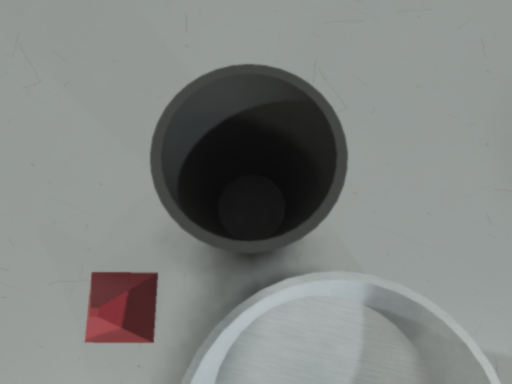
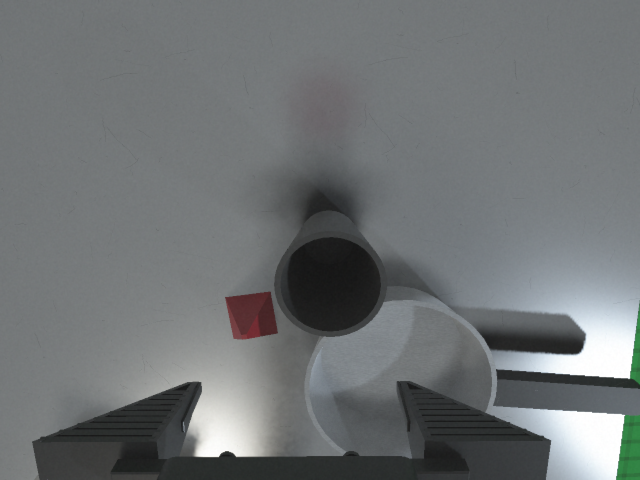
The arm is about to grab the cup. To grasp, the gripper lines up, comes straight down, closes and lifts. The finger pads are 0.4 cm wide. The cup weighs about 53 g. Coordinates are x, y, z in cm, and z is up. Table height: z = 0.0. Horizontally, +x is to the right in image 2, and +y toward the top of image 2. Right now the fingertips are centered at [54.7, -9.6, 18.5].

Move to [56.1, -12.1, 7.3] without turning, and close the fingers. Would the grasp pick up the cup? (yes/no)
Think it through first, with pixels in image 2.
Open fingertips: [271, 320] and [390, 319]
Their height above the table: 7.3 cm
Way in: clear.
The fingers overlap it by 2.4 cm from their tips.
They meet a corner or a slope.
That's too steep for friction to hold.
Answer: no
